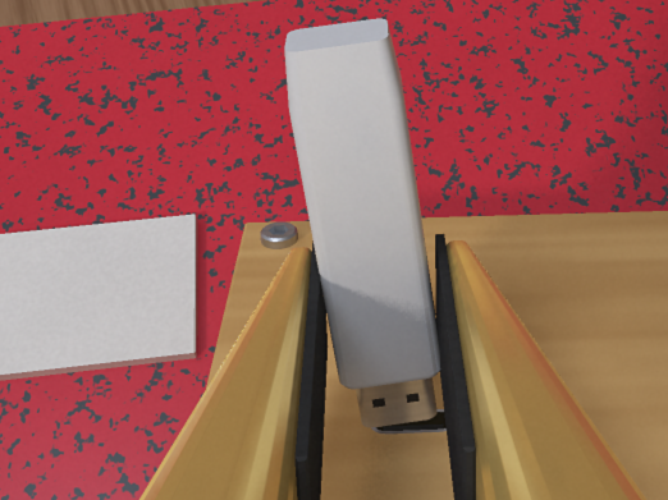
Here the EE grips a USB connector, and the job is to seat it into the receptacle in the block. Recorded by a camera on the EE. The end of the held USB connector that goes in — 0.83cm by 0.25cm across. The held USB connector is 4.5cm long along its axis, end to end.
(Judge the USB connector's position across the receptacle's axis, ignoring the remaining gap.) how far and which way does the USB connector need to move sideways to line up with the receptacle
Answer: 1.5 mm right
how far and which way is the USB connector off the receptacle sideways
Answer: 1.5 mm left
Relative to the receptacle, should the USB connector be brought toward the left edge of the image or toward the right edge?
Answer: It should be brought toward the right edge.
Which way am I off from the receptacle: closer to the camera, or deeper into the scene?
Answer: Closer to the camera.
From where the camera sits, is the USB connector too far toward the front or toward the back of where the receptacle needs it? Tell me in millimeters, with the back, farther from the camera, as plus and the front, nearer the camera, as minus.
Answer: -1.1 mm
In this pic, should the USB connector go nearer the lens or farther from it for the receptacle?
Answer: Farther
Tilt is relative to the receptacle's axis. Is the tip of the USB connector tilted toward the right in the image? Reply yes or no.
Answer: yes
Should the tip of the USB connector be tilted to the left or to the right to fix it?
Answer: The tip should be tilted to the left.
